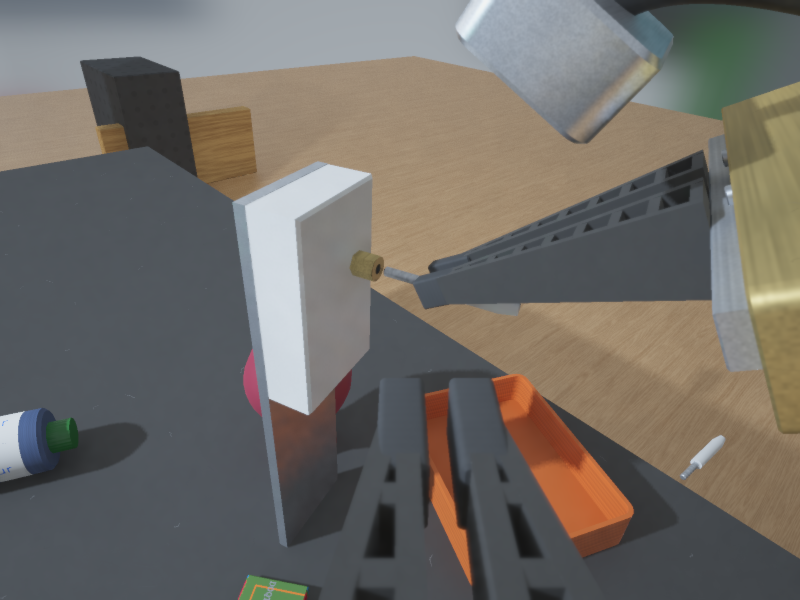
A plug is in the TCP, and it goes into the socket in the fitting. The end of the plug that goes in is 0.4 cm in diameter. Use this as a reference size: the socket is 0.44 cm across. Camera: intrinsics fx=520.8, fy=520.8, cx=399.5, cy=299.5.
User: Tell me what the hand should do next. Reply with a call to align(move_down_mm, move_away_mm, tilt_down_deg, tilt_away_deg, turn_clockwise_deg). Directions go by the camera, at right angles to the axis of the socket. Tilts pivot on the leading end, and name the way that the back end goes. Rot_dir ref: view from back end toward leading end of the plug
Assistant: align(0.1, -0.1, 0, 0, 0)
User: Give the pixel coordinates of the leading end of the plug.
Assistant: (384, 270)
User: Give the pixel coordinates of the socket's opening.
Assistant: (378, 269)
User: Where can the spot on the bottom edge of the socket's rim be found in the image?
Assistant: (376, 274)
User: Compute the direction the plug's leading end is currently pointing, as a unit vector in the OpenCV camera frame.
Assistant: [-0.89, -0.28, 0.35]
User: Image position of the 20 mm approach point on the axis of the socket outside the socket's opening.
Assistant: (423, 282)
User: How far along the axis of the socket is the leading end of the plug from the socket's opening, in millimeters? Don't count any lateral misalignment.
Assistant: 3.1 mm
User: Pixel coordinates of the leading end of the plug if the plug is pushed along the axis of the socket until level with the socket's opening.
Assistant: (378, 268)
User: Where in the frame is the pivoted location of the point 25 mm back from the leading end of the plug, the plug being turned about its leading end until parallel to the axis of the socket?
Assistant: (442, 287)
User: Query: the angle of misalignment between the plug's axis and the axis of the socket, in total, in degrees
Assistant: 0
